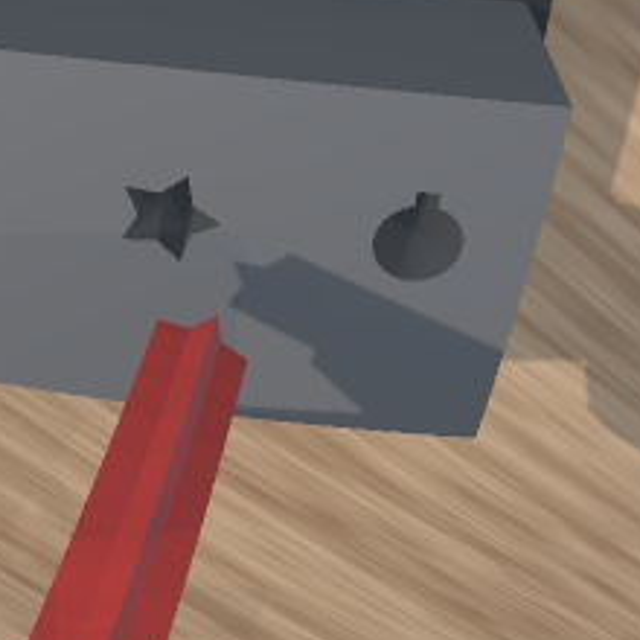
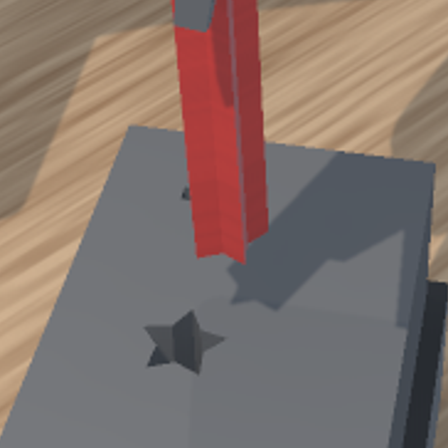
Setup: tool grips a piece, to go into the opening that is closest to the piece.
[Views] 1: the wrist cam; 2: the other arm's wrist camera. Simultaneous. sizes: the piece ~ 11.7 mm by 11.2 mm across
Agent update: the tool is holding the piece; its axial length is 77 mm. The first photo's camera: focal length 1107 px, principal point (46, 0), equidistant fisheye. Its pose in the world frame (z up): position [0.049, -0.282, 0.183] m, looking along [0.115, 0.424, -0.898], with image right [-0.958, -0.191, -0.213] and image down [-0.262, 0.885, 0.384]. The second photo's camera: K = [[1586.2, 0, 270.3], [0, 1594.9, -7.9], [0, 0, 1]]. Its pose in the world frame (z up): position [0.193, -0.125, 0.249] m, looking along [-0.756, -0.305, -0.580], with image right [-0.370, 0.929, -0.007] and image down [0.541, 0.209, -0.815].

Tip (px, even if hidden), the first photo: (197, 346)
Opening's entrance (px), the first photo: (167, 218)
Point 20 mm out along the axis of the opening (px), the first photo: (145, 314)
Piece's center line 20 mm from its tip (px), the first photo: (159, 463)
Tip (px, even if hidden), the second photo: (228, 239)
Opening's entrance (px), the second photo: (181, 342)
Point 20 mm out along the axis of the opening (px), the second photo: (176, 248)
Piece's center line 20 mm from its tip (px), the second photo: (221, 145)
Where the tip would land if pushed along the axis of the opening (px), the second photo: (230, 318)
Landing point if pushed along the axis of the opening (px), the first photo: (210, 263)
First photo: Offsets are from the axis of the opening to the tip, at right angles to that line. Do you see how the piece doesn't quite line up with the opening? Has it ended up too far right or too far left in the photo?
It's ended up too far right.
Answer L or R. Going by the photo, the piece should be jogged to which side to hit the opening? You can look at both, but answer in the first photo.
L
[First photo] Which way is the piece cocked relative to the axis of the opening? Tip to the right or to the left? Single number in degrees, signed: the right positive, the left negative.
6
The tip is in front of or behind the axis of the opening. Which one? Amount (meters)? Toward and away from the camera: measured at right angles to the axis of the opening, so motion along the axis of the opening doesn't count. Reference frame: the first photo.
0.0059 m behind
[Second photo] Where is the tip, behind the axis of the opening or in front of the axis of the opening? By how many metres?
0.0044 m behind
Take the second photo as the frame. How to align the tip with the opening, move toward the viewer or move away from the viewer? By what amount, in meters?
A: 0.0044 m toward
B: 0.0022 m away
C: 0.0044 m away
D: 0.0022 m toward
A
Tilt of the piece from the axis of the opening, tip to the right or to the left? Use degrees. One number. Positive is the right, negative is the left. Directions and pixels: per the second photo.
2
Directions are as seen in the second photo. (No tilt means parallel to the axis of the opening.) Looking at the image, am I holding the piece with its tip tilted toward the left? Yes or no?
No
